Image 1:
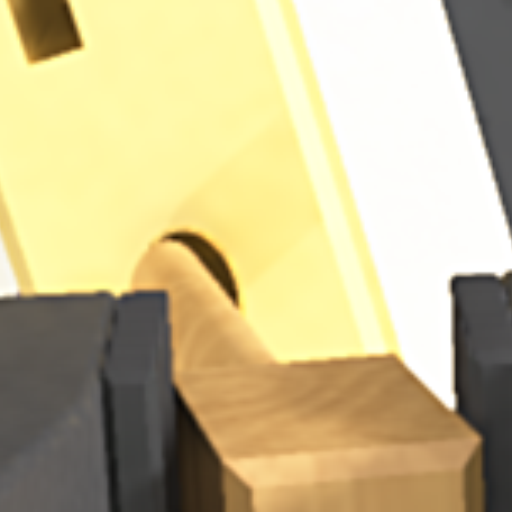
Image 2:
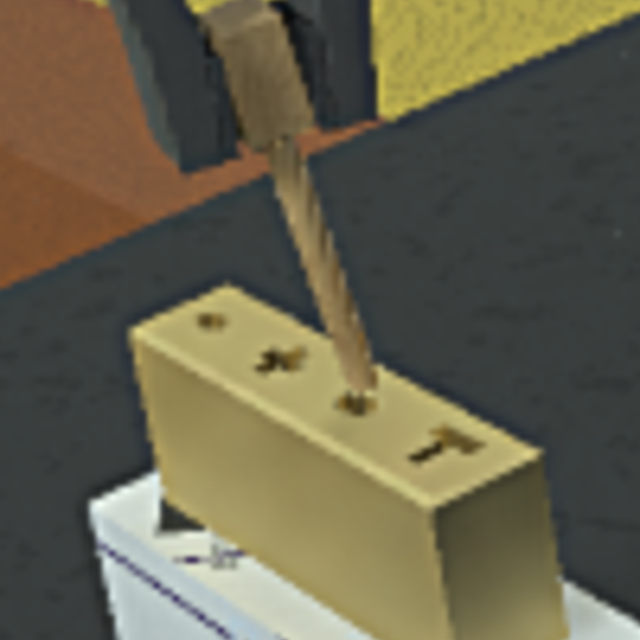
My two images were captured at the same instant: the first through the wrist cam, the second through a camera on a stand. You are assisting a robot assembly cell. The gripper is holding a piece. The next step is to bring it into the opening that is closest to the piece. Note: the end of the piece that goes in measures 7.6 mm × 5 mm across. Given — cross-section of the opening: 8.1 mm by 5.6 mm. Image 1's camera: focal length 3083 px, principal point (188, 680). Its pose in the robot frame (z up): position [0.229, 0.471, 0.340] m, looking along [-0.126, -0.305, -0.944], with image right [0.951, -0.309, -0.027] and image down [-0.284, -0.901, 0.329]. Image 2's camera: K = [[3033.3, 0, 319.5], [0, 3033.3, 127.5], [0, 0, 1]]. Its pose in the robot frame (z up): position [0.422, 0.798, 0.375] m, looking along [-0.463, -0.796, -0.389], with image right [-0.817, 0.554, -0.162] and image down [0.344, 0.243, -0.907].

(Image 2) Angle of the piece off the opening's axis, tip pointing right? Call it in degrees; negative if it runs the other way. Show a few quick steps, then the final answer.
Tip at (362, 379)
50 mm back along its center line: (266, 108)
If it were straight, that would be at (310, 87)
The difference has a component of 46.3 px left
At about 6.71 px/mm, that's 46.3 / 6.71 = 6.9 mm
Its tail end leans asin(6.9 / 50) = 8° that way, so its tip points right
Final answer: +8
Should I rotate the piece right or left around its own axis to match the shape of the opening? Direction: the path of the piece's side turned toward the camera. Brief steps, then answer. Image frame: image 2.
Across its tip, its midline runs from (348, 386) to (376, 373)
Matched to the opening, that would run from (350, 388) to (374, 371)
So it's rolled about 15° left
Final answer: right
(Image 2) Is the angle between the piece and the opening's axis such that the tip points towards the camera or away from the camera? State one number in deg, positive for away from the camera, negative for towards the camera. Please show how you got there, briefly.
If it were straight, the piece would be seen about 62° from end-on
It's seen about 58° from end-on
Its tail end leans 62 - 58 = 4° towards the camera, so its tip points away from the camera
Final answer: +4
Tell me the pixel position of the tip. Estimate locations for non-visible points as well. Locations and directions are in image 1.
(169, 302)
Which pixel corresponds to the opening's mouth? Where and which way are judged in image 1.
(193, 294)
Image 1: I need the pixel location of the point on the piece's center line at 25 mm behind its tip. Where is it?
(224, 382)
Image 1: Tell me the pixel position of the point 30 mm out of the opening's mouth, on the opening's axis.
(178, 413)
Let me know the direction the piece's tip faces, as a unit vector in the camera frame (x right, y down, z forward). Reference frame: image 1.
[-0.12, -0.29, 0.95]
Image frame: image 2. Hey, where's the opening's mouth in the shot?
(357, 402)
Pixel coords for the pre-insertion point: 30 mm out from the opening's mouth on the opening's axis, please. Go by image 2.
(326, 231)
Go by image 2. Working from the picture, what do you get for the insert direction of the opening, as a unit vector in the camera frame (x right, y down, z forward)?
[0.16, 0.91, 0.39]
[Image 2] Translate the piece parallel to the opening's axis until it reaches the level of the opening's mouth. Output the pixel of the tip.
(366, 401)
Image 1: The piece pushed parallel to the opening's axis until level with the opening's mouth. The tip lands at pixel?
(171, 289)
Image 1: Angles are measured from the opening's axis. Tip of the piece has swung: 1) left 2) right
1
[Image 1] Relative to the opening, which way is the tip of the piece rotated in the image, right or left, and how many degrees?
Left, 9 degrees
